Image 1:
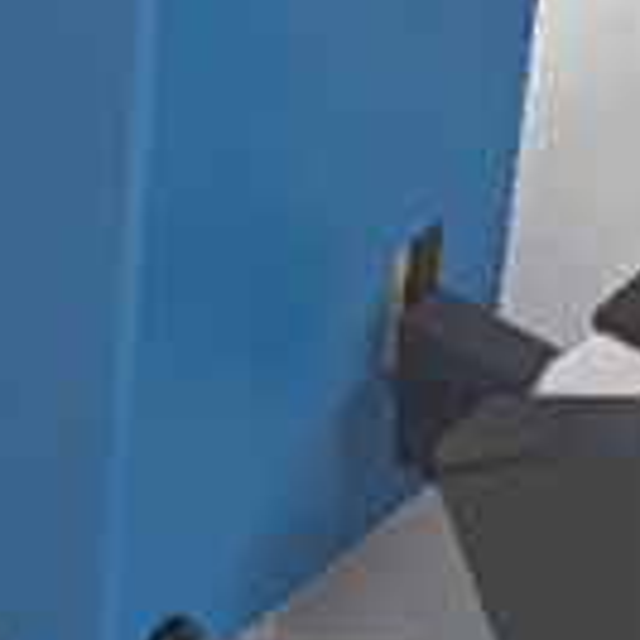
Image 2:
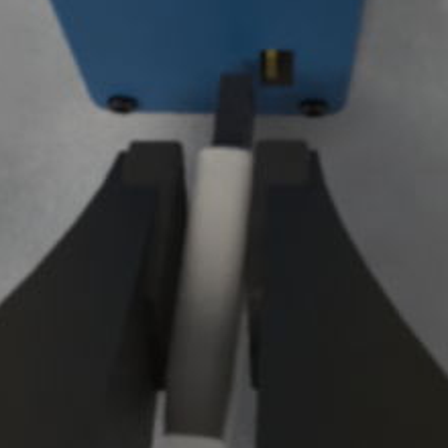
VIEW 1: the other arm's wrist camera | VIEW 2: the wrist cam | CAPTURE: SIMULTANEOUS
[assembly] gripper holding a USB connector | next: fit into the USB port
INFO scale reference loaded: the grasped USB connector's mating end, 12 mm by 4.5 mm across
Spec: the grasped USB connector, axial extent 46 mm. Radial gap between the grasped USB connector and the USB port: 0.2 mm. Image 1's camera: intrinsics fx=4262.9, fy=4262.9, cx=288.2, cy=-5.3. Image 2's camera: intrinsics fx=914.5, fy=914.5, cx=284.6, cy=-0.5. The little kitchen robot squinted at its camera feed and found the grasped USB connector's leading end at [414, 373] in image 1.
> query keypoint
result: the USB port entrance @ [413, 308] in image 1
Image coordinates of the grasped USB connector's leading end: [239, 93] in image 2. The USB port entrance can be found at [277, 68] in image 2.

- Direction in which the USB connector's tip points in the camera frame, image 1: [-0.74, -0.36, 0.56]
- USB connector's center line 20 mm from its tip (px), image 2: [223, 227]
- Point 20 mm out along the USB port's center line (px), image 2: [274, 201]
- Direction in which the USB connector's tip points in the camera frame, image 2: [0.08, -0.83, 0.55]
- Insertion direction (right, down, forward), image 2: [0.01, -0.87, 0.50]
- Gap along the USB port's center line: 4.1 mm
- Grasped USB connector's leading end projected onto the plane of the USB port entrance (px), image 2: [240, 67]
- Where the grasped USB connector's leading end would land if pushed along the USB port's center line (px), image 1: [363, 345]
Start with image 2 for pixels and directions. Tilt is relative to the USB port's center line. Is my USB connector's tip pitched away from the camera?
Yes.
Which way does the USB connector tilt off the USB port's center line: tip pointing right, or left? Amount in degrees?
3.8° right
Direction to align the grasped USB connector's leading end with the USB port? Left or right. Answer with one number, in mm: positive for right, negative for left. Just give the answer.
5.4
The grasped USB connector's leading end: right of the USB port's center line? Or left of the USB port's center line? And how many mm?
5.4 mm left
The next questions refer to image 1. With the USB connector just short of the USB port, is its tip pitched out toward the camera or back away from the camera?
Back away from the camera
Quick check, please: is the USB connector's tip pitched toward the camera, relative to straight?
No
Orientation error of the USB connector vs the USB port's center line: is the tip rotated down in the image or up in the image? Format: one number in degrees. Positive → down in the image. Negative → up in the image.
0.0
